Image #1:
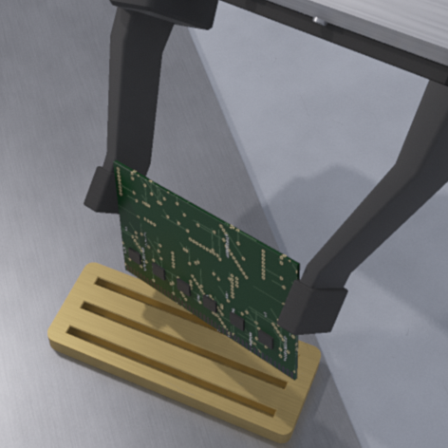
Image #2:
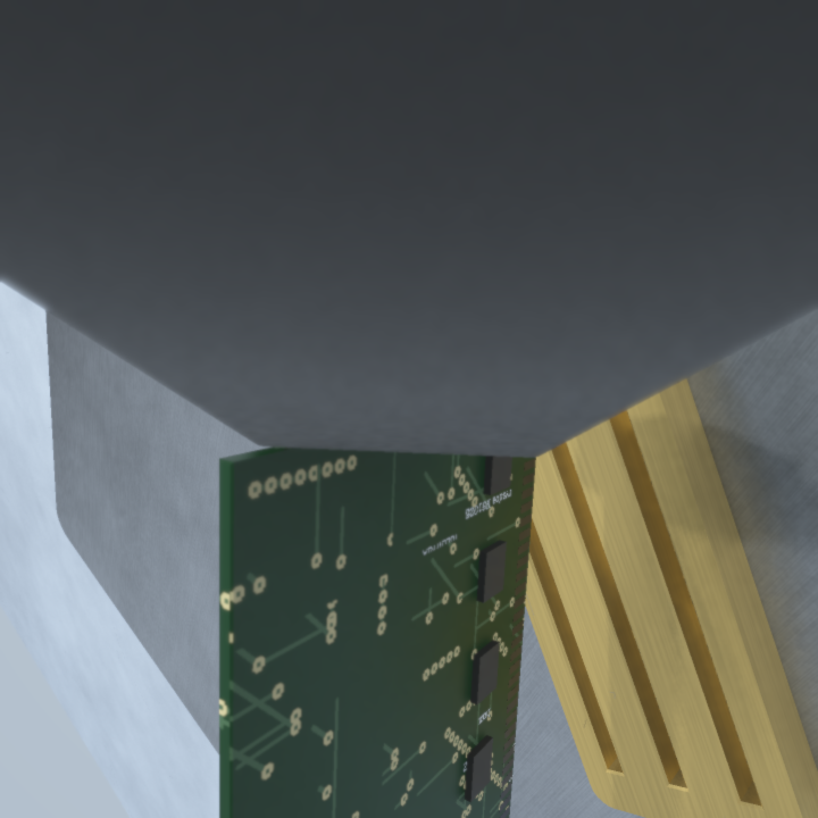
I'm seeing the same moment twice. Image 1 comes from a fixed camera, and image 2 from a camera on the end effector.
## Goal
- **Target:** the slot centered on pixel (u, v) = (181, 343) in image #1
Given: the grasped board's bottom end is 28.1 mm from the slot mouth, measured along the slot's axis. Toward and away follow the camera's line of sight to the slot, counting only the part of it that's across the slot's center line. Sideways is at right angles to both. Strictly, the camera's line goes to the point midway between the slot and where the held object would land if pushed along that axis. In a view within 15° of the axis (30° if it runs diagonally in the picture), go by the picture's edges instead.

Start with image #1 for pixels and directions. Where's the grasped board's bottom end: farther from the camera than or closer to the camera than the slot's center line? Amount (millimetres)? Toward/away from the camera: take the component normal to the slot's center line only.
4.6 mm closer
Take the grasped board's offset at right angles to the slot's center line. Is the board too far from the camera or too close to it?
Too close to the camera, by 4.6 mm.
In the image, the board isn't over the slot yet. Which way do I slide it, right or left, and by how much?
Left, 9.8 mm
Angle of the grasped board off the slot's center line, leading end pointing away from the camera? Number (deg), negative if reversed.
-16
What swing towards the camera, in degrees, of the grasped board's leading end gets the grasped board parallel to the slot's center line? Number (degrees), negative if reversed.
-16
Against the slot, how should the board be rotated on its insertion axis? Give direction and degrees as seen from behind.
Anticlockwise 20°
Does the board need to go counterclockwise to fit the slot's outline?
Yes
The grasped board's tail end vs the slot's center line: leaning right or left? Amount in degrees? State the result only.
3° left
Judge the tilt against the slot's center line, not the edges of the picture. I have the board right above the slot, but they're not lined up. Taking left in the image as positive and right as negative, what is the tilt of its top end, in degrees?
3°
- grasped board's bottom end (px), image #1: (205,320)
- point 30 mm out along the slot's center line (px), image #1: (180,307)
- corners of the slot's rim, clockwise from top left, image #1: (85,301), (286,381), (283,388), (81,308)
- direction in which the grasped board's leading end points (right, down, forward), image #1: [0.06, 0.81, 0.58]
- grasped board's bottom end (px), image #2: (514,694)
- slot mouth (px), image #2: (592,545)
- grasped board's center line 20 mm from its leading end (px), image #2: (444,762)
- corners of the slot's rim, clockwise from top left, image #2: (495,294), (510,288), (685,787), (667,782)
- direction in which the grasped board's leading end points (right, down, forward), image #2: [0.56, -0.11, 0.82]
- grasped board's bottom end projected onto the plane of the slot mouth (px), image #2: (610,603)
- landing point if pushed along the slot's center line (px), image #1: (204,353)
